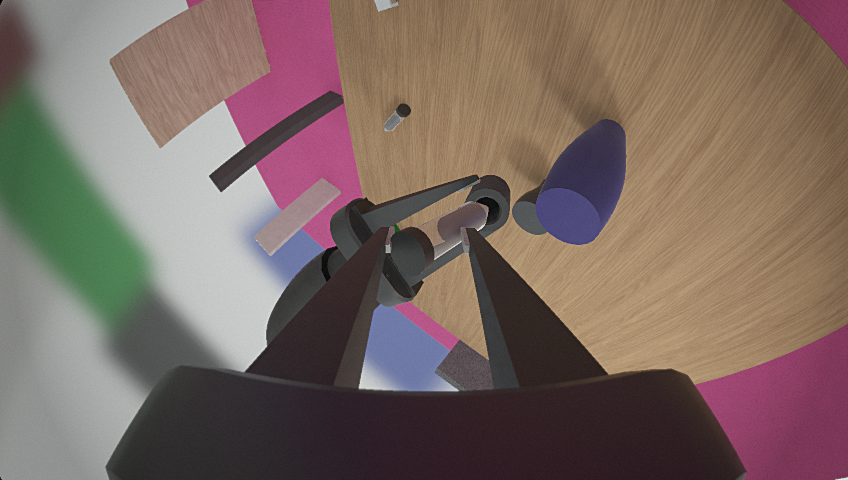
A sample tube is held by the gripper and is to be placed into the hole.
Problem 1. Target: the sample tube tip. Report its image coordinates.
(485, 208)
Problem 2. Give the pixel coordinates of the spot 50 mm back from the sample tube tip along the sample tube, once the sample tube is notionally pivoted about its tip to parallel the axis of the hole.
(476, 241)
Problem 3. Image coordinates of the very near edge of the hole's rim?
(489, 198)
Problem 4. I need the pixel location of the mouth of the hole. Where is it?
(486, 210)
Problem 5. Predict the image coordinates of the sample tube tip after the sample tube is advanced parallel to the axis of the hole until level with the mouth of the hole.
(488, 196)
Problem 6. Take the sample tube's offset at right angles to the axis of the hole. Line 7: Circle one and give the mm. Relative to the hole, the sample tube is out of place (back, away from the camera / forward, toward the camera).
Forward, toward the camera, 10.8 mm
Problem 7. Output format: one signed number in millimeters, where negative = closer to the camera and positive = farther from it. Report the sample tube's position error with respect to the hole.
-10.8
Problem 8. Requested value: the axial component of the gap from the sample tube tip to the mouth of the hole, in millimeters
27.3 mm
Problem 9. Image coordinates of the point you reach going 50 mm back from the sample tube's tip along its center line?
(441, 234)
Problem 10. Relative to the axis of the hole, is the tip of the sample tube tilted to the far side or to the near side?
near side
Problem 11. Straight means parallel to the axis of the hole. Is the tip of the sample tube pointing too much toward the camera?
Yes
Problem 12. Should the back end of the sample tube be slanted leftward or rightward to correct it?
It should be slanted rightward.
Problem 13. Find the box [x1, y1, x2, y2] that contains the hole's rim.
[472, 197, 499, 223]
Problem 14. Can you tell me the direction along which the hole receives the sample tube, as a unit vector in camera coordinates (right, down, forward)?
[0.26, -0.42, 0.87]
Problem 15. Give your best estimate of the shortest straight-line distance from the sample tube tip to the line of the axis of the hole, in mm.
10.8 mm
